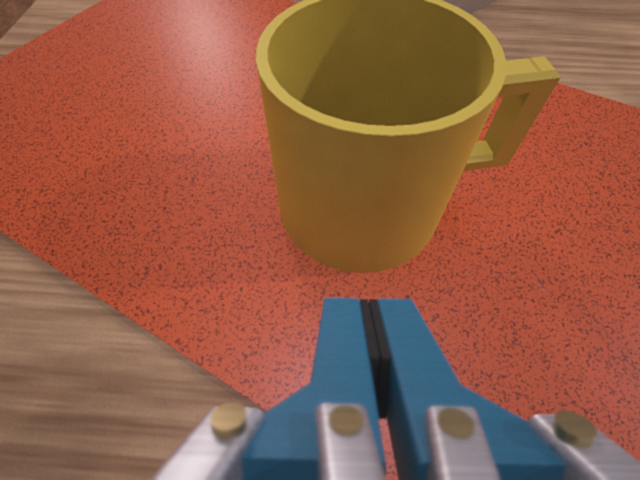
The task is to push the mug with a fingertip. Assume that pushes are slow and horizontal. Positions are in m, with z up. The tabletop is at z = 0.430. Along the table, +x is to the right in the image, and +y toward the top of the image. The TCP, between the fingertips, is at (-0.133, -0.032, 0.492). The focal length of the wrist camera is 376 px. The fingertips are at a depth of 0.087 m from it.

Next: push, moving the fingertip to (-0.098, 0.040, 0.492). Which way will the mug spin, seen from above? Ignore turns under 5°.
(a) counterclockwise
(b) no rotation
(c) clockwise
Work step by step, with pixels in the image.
The push goes from (366, 325) to (456, 116).
In the image, it goes mostly up.
The center of mass is at (379, 151). Projected to the push's height, it's at (389, 92).
The push's line passes right of the center of mass.
Pushing up, right of the center of mass, turns it counterclockwise.
Answer: a
